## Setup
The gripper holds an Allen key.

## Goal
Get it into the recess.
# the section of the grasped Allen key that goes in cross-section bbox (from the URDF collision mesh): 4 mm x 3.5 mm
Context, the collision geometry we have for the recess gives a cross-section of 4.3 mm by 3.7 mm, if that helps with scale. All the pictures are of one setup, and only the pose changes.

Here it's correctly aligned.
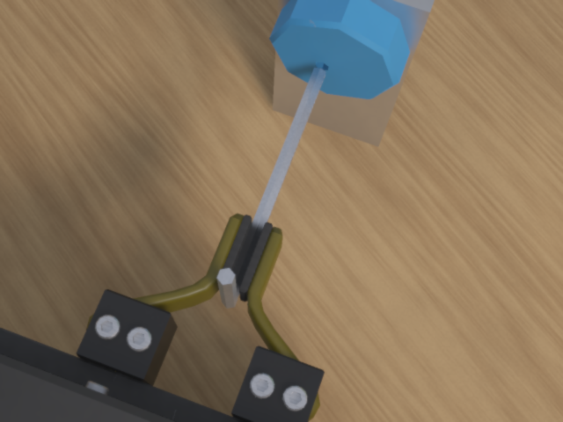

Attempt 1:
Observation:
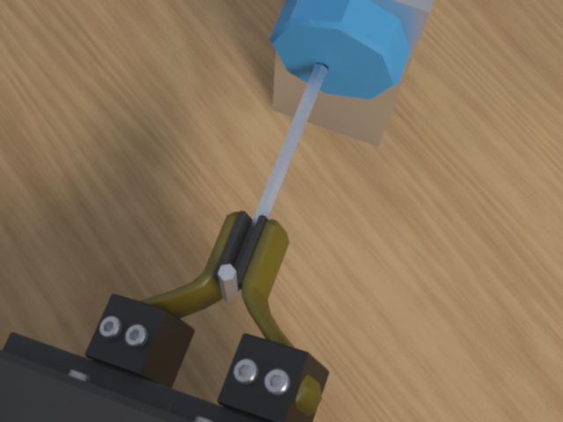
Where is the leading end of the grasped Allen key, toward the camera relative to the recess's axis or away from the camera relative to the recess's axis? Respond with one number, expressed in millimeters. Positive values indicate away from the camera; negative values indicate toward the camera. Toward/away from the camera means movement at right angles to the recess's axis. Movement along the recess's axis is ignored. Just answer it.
0.0

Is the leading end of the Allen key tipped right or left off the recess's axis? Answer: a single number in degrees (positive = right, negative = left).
0
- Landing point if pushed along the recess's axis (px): (321, 66)

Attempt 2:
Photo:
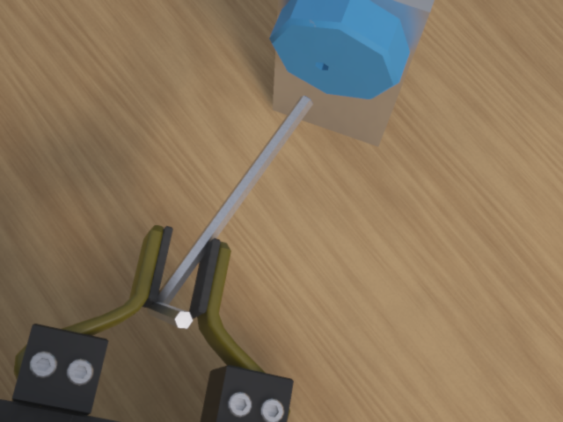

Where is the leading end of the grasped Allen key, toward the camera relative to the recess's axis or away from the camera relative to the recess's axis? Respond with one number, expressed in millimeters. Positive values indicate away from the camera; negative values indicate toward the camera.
-1.6

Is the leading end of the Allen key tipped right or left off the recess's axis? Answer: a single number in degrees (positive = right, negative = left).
13
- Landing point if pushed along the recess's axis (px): (321, 63)

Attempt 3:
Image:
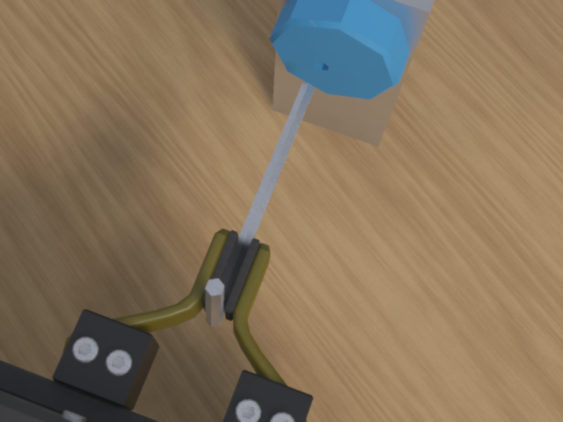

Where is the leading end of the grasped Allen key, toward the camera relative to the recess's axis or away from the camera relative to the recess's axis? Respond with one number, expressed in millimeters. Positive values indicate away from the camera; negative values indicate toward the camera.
-2.6
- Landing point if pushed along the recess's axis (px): (318, 60)

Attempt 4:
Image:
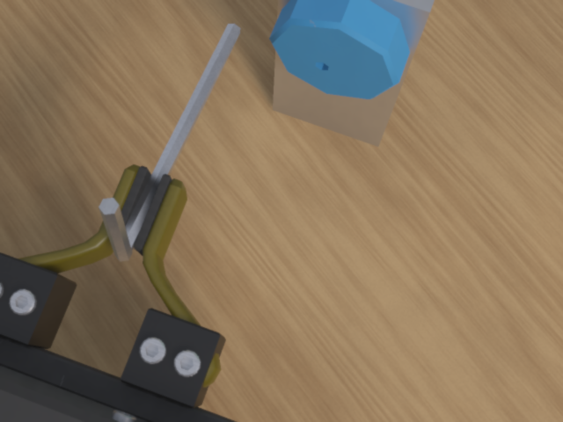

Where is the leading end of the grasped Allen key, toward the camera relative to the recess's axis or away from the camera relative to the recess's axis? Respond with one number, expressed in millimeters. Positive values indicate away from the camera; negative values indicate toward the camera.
-6.4
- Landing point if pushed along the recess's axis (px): (239, 16)

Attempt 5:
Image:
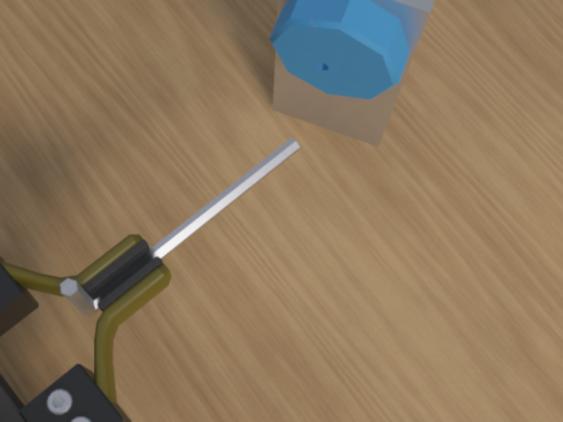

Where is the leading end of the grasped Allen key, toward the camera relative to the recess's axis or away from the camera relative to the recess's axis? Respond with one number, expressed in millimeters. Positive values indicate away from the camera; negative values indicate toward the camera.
1.0

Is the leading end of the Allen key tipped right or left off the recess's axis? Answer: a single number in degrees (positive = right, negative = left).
28
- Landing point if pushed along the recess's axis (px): (325, 69)

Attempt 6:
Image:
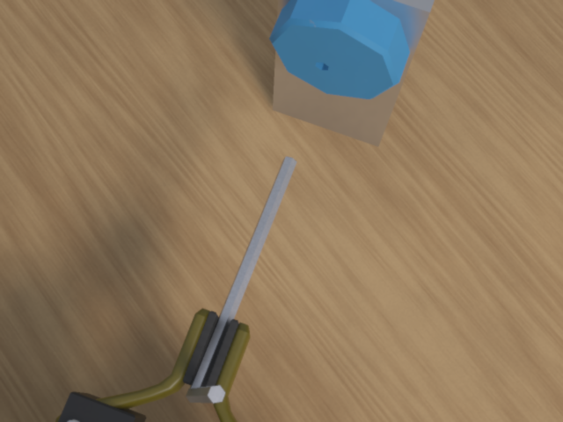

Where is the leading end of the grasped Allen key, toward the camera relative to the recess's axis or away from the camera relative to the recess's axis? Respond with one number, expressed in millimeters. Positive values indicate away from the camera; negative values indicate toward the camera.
9.4

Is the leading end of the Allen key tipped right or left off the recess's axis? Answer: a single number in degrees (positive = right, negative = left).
1
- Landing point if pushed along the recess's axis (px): (320, 83)
